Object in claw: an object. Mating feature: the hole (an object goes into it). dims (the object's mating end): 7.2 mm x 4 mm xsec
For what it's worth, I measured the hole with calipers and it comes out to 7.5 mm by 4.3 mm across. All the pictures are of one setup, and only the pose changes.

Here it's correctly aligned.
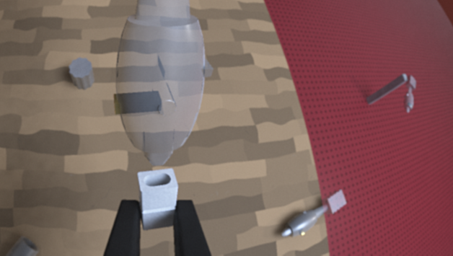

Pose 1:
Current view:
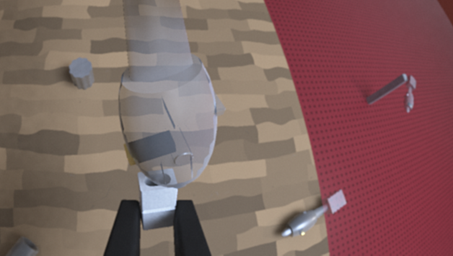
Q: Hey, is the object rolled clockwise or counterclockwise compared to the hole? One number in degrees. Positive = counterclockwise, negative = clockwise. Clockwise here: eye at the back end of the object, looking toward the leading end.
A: 6

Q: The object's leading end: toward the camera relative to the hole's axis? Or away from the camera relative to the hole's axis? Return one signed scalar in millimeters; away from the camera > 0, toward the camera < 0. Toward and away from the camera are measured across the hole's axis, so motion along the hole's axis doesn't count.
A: -3

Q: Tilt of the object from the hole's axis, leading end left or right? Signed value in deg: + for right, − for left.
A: 8
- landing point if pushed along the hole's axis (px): (179, 191)
